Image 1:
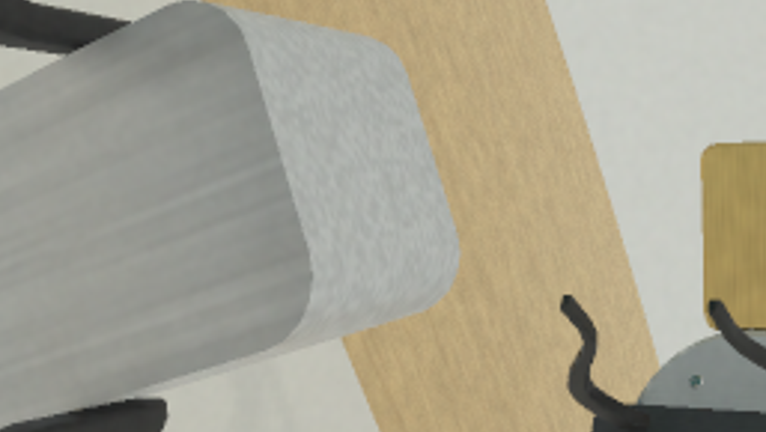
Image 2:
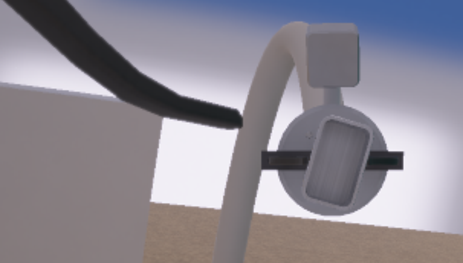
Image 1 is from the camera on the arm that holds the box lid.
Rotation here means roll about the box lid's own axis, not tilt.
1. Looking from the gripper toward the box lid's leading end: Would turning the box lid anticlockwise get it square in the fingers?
No
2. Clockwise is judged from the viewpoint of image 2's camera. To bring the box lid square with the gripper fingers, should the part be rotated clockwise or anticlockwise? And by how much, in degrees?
Anticlockwise, 16 deg
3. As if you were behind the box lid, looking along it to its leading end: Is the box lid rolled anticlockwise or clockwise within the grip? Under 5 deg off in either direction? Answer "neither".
Anticlockwise
